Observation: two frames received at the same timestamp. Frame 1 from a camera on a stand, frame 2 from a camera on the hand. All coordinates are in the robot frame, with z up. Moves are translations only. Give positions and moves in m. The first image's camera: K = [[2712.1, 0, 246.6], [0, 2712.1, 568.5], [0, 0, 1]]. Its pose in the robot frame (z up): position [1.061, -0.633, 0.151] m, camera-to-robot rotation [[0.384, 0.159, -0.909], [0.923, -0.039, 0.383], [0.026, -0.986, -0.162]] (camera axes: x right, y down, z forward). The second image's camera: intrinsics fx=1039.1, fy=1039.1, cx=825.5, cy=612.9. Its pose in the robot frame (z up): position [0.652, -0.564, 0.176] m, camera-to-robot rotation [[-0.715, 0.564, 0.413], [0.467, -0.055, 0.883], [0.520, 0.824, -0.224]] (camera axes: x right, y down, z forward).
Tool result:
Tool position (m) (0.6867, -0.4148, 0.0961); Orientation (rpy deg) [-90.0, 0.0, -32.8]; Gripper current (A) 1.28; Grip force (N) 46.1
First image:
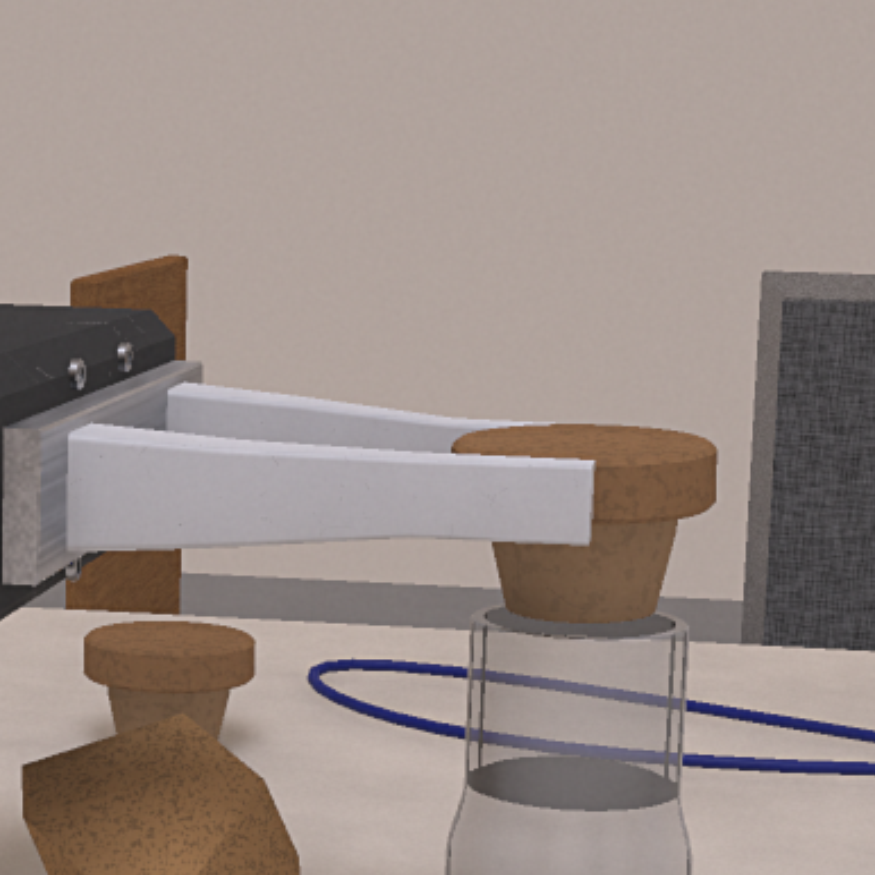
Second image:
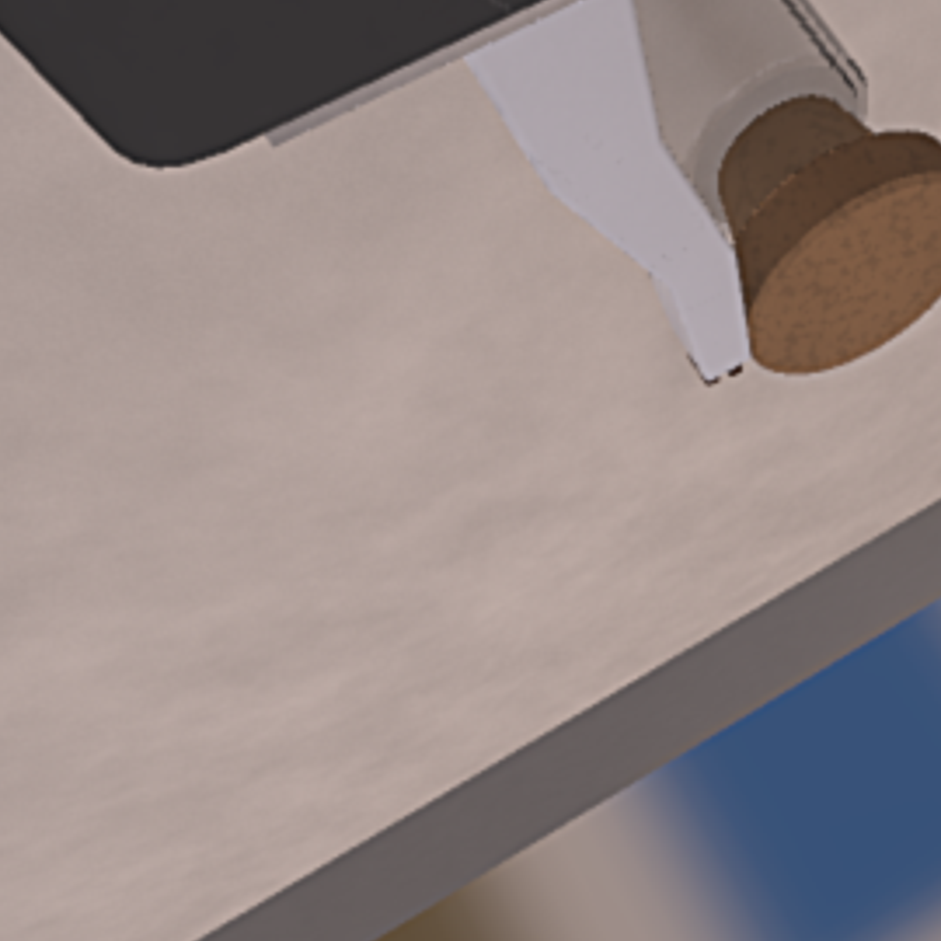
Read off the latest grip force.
46.1 N
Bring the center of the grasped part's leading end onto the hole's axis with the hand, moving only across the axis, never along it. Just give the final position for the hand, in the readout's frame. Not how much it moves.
(0.6867, -0.4148, 0.0961)
